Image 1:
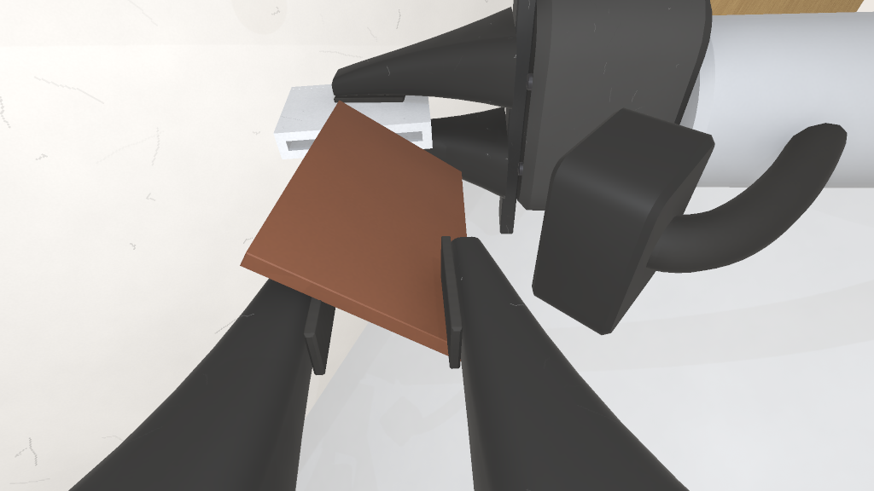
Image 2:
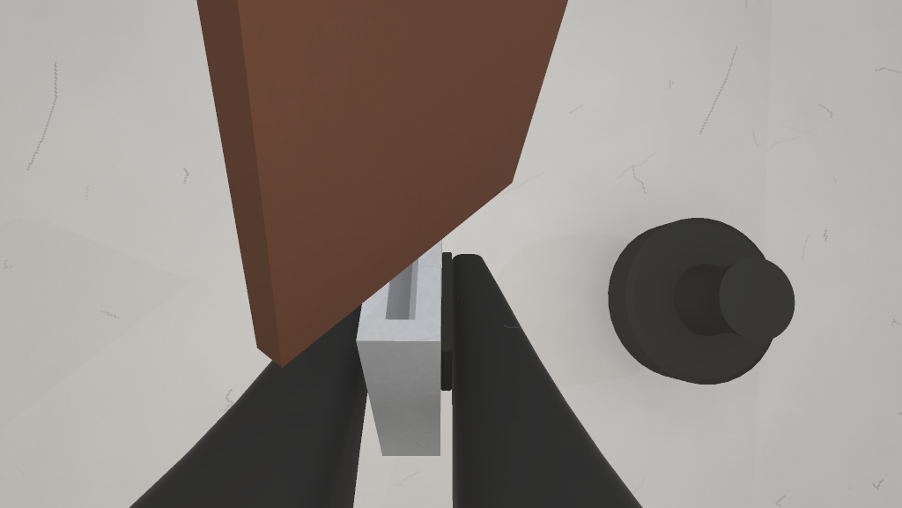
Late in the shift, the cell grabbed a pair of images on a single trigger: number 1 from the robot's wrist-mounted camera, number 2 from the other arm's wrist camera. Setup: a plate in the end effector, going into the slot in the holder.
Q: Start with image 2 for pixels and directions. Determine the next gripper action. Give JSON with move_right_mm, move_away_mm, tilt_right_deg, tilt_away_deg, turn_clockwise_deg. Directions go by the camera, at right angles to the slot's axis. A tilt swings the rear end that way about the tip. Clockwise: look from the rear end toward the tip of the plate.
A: {"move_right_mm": -0.7, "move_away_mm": 16.4, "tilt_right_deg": -9, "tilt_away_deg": -3, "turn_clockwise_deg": -35}

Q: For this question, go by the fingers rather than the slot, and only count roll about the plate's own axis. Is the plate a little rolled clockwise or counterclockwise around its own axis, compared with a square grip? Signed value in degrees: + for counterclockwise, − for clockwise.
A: -32

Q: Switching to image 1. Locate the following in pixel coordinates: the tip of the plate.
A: (400, 141)

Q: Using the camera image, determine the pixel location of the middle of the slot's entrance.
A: (354, 141)

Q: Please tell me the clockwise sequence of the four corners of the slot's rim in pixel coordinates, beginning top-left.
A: (285, 141), (422, 131), (422, 140), (288, 150)

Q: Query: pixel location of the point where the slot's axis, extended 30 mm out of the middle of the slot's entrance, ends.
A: (348, 192)

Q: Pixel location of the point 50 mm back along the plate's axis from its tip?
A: (385, 219)

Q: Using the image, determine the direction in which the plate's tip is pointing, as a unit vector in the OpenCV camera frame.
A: [0.01, -0.57, 0.82]

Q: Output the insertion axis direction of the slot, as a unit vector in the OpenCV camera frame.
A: [-0.06, -0.69, 0.72]

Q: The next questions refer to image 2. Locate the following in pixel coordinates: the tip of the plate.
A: (417, 245)

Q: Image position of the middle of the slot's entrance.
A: (410, 202)

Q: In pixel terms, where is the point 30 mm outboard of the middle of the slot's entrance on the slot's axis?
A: (398, 6)

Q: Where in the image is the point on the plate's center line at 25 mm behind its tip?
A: (449, 49)

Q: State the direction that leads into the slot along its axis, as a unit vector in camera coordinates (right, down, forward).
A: [-0.02, 0.70, 0.71]

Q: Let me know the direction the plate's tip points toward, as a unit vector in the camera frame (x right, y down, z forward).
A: [-0.17, 0.74, 0.65]

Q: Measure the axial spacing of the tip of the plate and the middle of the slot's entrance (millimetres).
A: 6.2 mm

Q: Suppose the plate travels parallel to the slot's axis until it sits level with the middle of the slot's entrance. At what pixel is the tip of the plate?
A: (418, 276)

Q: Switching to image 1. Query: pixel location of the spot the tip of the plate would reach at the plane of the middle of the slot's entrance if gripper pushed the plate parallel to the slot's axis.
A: (400, 132)

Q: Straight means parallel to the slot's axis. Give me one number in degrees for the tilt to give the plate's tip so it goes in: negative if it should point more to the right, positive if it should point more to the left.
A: +5°

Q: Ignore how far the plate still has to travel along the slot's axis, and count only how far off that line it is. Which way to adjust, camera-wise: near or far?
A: Far.

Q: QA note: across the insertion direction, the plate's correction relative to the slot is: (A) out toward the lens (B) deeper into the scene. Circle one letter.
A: B
